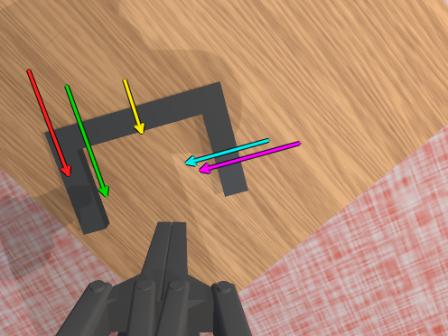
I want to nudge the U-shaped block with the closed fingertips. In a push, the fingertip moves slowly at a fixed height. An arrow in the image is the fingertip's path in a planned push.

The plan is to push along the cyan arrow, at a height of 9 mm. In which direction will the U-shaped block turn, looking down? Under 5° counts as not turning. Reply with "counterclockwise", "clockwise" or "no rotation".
clockwise
